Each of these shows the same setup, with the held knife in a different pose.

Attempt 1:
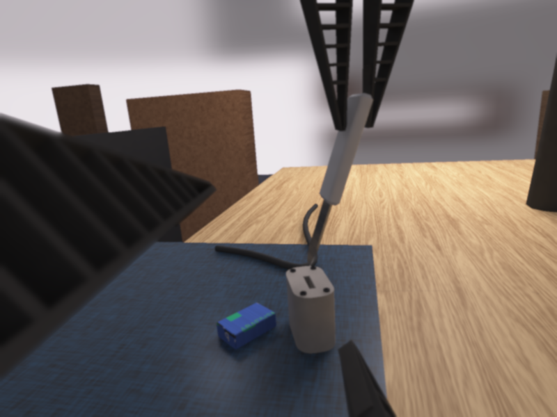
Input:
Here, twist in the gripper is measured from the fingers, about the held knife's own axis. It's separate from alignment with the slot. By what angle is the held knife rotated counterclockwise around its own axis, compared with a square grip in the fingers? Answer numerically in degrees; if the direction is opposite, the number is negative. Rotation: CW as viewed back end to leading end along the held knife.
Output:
-11
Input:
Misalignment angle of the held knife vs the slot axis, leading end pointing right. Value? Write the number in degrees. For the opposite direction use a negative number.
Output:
-19

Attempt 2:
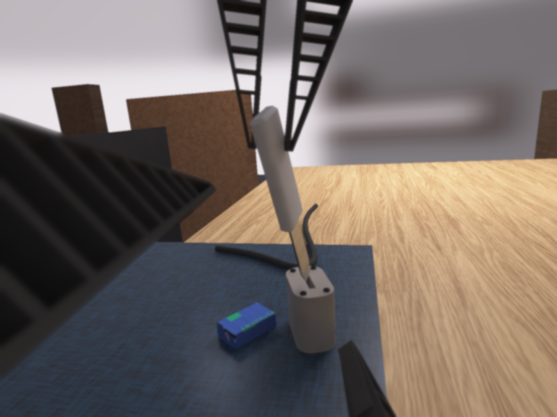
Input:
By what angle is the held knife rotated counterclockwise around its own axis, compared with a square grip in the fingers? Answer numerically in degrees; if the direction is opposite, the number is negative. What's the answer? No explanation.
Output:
-27
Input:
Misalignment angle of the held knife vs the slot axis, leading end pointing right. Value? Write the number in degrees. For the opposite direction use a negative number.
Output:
9

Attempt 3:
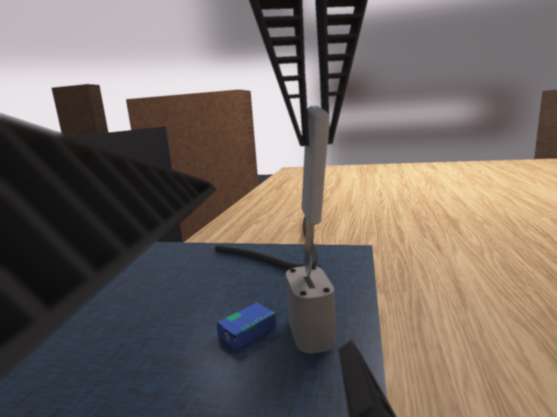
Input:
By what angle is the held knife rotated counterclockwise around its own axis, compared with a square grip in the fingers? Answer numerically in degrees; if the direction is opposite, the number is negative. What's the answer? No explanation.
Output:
0
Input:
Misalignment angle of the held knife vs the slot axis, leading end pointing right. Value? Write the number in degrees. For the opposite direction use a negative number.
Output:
-5

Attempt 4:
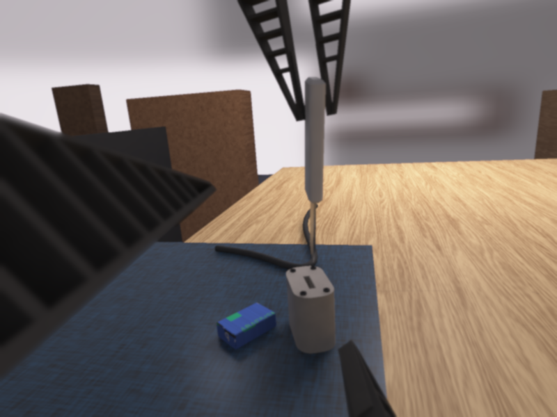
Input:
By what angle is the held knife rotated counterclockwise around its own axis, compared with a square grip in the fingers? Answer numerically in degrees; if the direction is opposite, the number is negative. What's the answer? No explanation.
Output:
22
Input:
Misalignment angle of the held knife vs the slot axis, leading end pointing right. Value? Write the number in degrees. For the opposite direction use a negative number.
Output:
-3

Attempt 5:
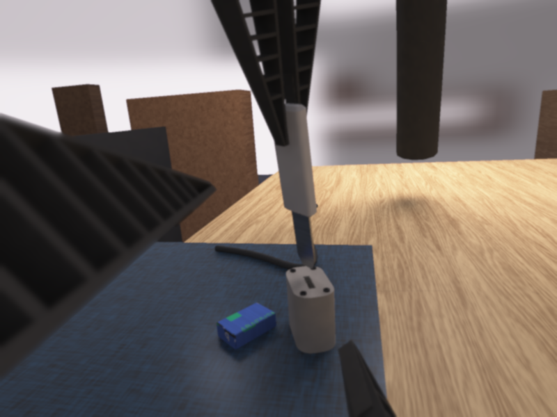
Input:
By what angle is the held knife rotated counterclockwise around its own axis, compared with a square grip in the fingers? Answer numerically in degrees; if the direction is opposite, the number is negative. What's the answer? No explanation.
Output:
0
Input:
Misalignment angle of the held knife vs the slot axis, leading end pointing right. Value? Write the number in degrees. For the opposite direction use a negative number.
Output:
4

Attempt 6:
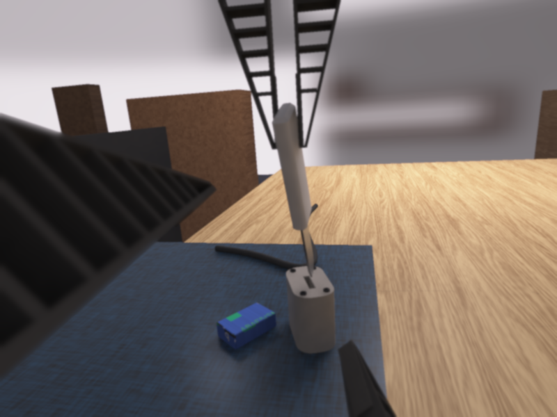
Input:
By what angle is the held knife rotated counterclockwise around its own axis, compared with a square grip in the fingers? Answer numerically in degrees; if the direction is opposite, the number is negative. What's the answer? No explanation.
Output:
-9
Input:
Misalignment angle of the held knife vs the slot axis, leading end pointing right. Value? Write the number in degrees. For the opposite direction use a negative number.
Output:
6

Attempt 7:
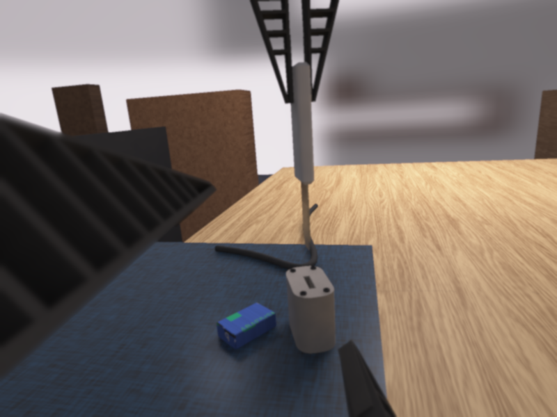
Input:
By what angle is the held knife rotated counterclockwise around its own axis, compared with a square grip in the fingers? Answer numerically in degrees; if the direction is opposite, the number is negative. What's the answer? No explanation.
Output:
0
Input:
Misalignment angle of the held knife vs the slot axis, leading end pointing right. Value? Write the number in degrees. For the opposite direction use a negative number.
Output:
0
